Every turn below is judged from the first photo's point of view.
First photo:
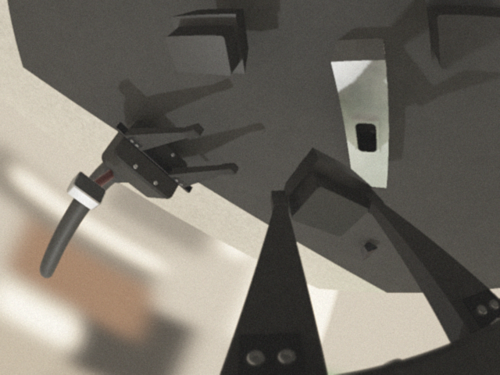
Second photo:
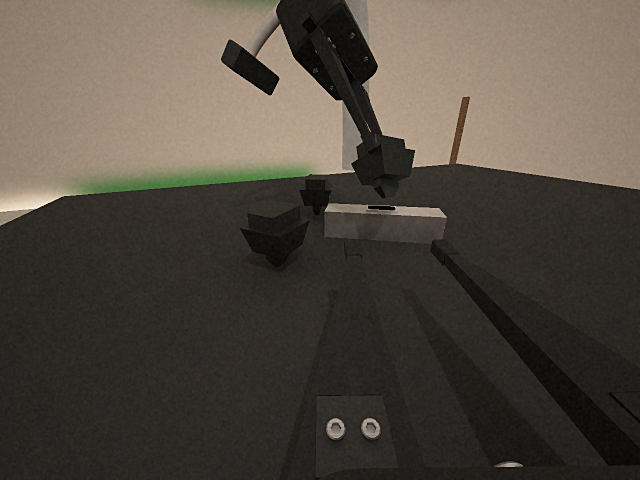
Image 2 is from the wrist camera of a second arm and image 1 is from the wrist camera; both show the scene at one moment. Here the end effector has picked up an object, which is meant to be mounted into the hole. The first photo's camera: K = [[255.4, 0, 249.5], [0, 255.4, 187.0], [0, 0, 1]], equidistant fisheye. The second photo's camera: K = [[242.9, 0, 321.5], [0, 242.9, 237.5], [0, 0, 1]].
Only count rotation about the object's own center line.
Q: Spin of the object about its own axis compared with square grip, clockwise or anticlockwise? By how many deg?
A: 28° clockwise

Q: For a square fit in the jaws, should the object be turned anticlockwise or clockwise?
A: Anticlockwise
